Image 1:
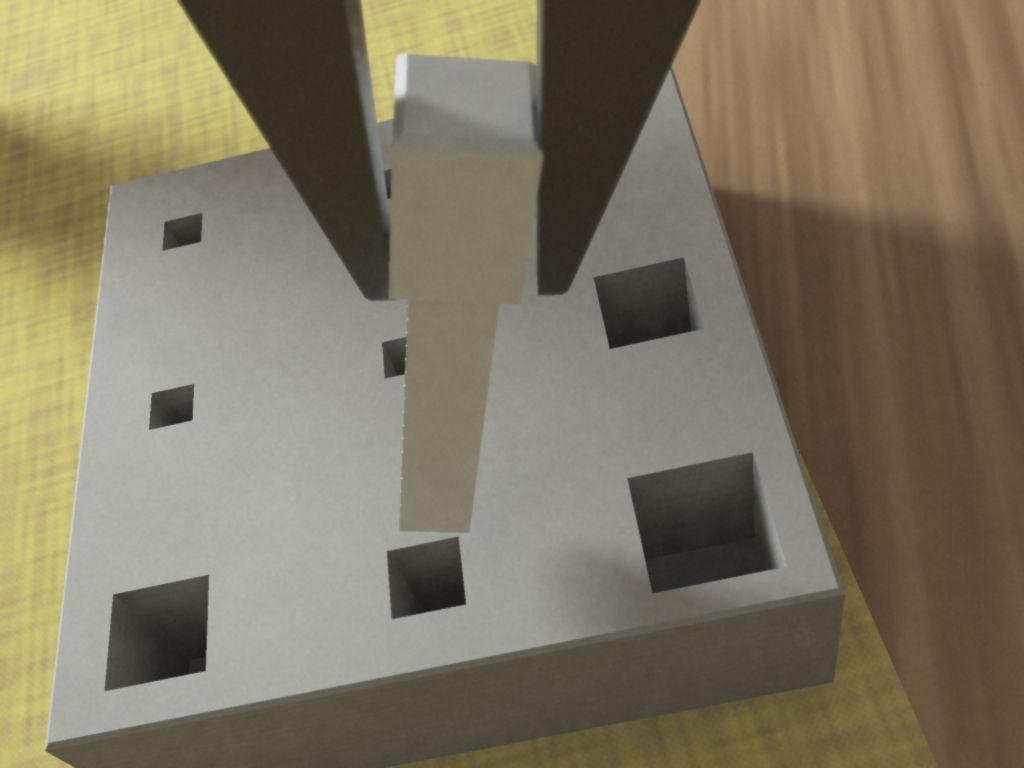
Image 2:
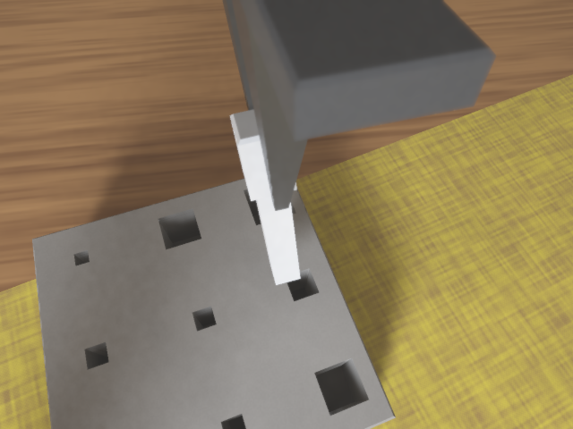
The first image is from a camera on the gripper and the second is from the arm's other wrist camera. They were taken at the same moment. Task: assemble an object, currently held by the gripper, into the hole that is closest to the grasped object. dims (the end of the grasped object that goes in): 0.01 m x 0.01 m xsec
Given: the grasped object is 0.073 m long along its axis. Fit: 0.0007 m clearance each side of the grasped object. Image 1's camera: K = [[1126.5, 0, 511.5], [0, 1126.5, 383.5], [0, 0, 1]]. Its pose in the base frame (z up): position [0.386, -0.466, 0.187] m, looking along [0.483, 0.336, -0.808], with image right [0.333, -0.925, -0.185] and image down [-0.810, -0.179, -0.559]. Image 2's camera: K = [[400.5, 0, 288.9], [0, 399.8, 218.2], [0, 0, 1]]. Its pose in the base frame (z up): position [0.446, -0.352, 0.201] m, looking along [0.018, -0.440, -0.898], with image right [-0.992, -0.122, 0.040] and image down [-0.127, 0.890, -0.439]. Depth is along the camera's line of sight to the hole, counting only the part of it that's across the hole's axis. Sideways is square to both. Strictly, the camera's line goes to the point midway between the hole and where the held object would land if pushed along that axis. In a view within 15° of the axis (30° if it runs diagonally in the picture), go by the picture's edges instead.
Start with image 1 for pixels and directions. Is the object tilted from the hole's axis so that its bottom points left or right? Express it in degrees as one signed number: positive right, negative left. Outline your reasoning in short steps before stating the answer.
Bottom at (434, 504)
50 mm back along its center line: (454, 262)
If it were straight, that would be at (325, 289)
The difference has a component of 125.9 px right
At about 9.02 px/mm, that's 125.9 / 9.02 = 14.0 mm
Its rear end leans asin(14.0 / 50) = 16° that way, so its bottom points left
So: -16
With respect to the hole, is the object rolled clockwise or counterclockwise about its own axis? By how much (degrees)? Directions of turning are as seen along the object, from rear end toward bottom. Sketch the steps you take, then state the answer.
Across its bottom, its midline runs from (403, 503) to (465, 504)
Matched to the hole, that would run from (403, 505) to (465, 502)
So it's rolled about 5° clockwise
So: clockwise, 5 degrees
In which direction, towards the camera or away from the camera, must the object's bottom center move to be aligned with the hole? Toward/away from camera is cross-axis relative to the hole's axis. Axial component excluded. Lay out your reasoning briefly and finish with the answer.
Image 1: bottom at (434, 504), hole at (425, 577)
Image 2: bottom at (285, 272), hole at (301, 284)
Let g be the gap along the axis, d the offset away from image 1's camera, and s the offset to the right in image 1
s ≈ 6.3 mm
In image 1 it looks 8.4 mm out along the axis: 0.48 g + 0.87 d - 0.03 s = 8.4
In image 2 it looks 3.2 mm out along the axis: 0.29 g - 0.77 d + 0.56 s = 3.2
Solving: g = 10.2 mm, d = 4.3 mm
So: towards
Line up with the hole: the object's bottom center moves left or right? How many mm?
left, 6.3 mm
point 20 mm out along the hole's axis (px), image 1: (389, 515)
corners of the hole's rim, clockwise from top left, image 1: (386, 551), (458, 536), (466, 604), (391, 619)
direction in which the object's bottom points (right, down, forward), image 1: [-0.10, 0.62, 0.78]
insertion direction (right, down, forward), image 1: [0.19, 0.56, 0.81]
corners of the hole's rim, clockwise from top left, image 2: (284, 276), (309, 268), (319, 292), (293, 301)
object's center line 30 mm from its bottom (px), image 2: (276, 224)
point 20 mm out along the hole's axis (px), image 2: (305, 269)
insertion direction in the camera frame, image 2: [-0.04, 0.44, 0.90]
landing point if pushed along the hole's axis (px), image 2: (284, 279)
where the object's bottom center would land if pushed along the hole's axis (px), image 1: (450, 534)
